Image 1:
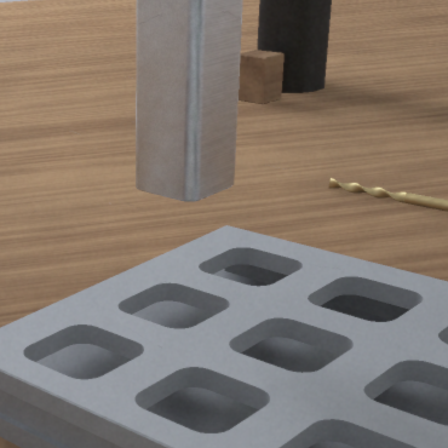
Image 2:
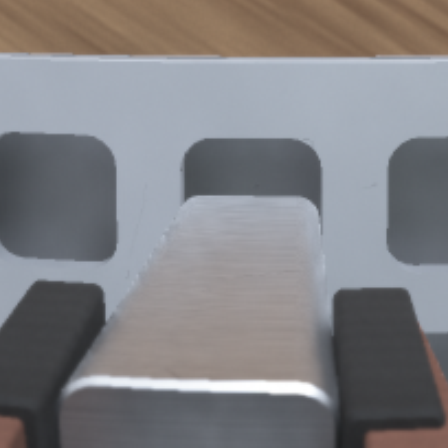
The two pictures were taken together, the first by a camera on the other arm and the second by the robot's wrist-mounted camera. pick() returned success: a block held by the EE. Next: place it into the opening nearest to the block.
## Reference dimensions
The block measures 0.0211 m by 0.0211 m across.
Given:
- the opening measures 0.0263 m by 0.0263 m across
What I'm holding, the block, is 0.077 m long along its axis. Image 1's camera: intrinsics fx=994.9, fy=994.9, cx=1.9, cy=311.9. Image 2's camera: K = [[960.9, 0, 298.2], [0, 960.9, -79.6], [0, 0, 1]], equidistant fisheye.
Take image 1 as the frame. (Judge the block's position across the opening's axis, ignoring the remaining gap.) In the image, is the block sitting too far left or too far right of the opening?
Right
